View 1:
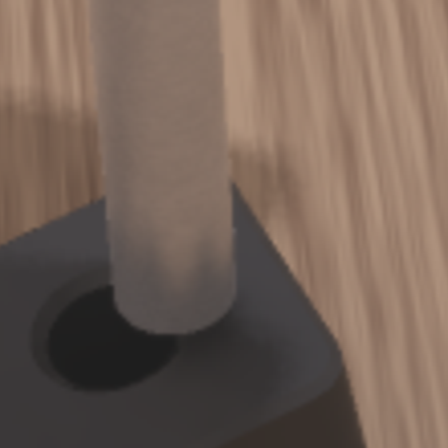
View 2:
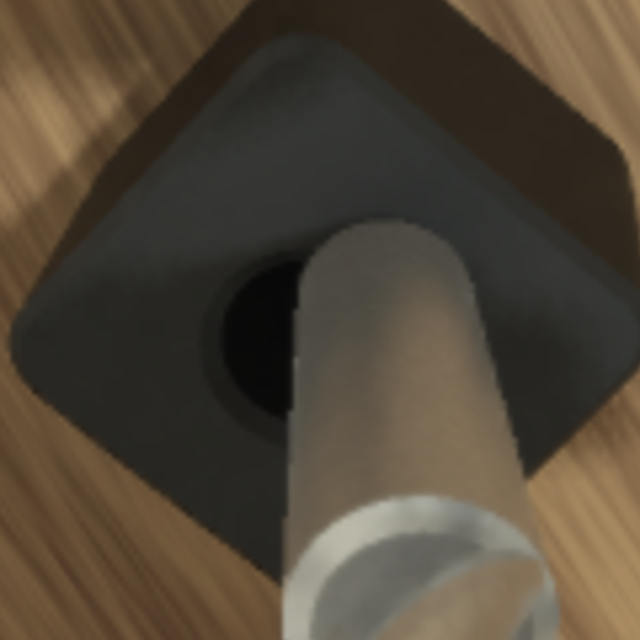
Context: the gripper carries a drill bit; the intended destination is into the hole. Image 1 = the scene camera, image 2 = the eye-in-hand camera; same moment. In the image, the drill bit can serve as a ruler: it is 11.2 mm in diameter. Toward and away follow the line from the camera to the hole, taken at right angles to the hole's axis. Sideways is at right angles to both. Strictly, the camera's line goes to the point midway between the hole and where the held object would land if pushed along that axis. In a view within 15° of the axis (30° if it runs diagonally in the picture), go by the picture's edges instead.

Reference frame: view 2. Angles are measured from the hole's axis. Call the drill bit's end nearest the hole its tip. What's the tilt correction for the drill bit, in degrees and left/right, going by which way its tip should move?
3° right

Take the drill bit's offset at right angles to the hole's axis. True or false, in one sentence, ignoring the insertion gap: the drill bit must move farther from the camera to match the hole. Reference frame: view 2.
True, it must move farther from the camera.

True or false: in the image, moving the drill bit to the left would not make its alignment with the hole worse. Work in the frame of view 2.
True

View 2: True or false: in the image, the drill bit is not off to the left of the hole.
True

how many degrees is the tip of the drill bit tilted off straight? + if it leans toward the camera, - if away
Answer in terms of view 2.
-8°

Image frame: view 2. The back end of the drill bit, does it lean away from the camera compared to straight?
No

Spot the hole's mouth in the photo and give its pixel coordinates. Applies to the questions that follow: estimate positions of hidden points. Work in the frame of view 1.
(110, 327)

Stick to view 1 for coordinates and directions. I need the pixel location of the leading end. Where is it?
(176, 298)

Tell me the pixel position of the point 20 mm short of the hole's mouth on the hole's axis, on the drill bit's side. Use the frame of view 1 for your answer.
(64, 195)

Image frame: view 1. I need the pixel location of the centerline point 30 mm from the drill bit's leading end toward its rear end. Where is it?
(158, 67)

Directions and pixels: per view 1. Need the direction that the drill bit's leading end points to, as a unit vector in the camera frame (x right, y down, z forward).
[-0.10, 0.74, 0.66]

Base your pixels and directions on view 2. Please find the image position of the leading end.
(385, 300)

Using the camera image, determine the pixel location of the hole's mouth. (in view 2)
(310, 352)

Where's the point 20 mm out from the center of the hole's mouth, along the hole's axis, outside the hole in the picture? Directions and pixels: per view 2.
(279, 491)

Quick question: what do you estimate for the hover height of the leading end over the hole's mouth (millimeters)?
1 mm

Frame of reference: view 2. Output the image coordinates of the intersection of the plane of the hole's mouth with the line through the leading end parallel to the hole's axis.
(386, 294)

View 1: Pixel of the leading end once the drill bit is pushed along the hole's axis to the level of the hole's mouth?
(177, 303)
